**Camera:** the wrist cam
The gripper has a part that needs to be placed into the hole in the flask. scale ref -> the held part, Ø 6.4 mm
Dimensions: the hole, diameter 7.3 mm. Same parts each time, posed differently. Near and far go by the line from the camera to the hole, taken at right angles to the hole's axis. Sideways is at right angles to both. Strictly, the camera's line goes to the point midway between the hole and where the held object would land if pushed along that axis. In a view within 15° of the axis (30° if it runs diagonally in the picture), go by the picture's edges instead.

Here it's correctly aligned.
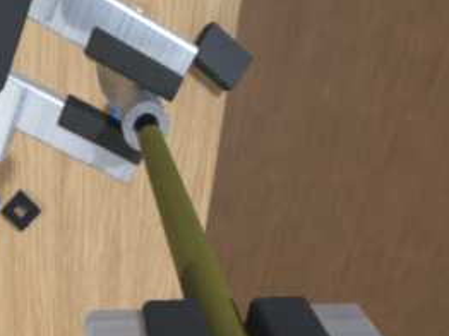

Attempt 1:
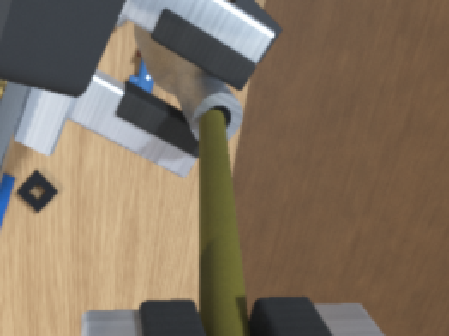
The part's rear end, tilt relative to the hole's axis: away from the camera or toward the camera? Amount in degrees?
Toward, 7 degrees
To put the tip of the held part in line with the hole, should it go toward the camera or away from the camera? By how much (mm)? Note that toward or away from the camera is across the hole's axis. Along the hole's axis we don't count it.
Away, 1.2 mm
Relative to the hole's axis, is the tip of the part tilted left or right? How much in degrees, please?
Right, 8 degrees

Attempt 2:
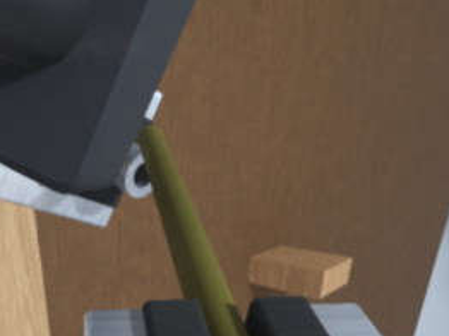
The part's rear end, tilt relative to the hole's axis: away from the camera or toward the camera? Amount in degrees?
Toward, 29 degrees
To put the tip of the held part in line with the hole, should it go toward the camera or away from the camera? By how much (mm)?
Away, 5.7 mm
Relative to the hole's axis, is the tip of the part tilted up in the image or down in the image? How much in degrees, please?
Up, 14 degrees

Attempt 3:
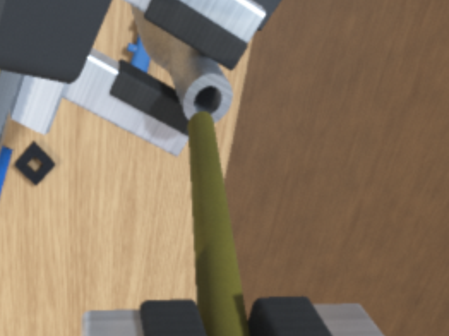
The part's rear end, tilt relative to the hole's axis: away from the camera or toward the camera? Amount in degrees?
Toward, 8 degrees
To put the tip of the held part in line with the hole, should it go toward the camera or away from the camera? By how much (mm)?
Toward, 0.3 mm
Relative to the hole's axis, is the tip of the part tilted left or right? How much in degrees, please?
Right, 5 degrees

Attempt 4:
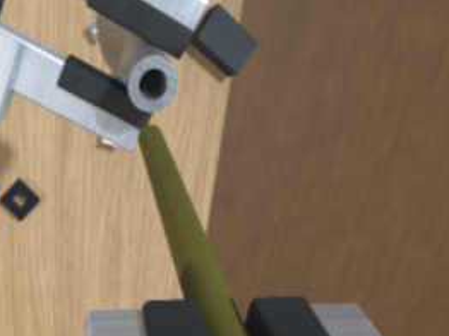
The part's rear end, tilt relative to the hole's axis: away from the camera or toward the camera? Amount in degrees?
0 degrees
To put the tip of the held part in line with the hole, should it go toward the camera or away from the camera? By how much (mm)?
Toward, 9.2 mm
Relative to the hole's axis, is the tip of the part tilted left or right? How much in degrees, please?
0 degrees

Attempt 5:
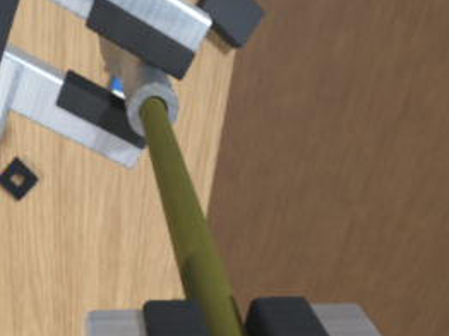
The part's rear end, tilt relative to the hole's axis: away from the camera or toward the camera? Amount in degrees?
0 degrees
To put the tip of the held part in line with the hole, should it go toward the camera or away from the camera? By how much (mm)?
Away, 0.3 mm
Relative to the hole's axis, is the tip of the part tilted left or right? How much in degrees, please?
0 degrees

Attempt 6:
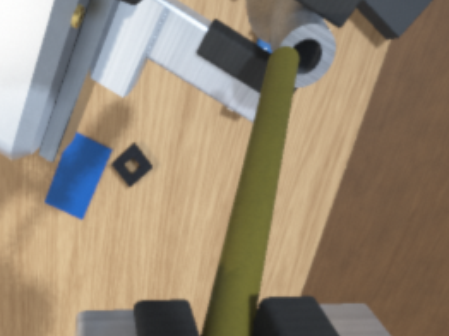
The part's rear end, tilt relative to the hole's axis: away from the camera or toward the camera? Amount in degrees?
Away, 4 degrees
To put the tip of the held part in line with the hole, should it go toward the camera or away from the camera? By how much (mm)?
Away, 3.4 mm
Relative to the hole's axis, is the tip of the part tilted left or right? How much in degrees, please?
Right, 11 degrees

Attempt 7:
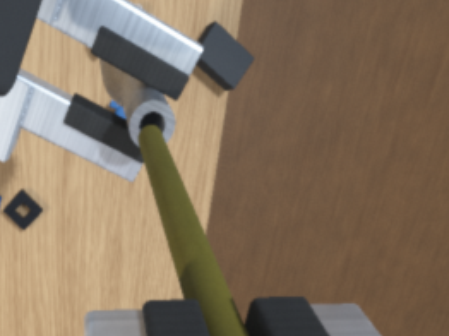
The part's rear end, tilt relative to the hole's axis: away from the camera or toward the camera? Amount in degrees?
0 degrees
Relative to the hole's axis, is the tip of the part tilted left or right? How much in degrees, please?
0 degrees
